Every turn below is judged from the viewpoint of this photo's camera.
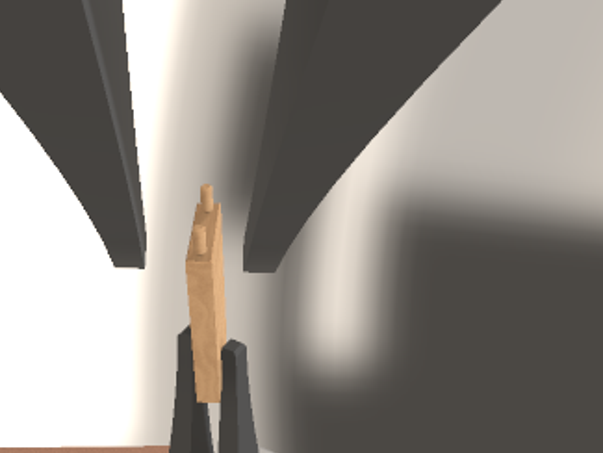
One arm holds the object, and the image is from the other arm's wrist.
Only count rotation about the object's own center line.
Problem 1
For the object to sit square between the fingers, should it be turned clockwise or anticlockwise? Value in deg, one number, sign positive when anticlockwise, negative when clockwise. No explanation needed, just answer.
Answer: -26.4
